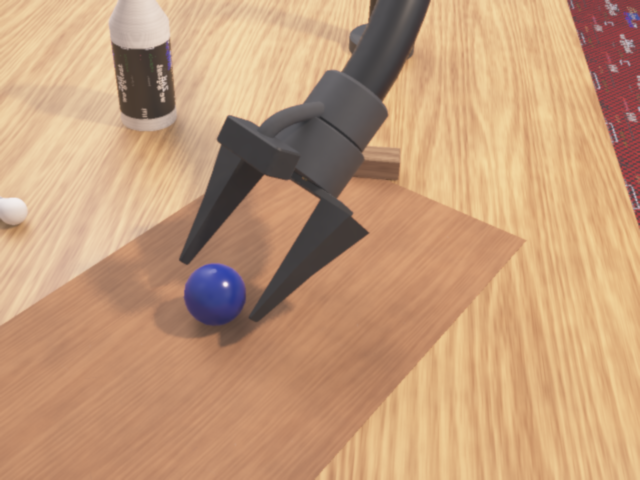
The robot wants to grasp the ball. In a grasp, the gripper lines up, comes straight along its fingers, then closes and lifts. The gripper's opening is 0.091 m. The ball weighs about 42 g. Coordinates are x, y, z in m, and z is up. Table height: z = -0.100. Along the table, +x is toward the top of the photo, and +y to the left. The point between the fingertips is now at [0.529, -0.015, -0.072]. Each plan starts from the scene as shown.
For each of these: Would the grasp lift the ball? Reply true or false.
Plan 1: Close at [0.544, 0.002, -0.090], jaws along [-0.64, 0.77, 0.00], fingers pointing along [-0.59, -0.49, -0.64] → false
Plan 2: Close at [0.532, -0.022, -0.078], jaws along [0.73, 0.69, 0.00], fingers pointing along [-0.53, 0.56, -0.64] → true
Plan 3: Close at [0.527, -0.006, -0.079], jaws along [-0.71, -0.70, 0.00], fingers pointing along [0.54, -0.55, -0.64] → true
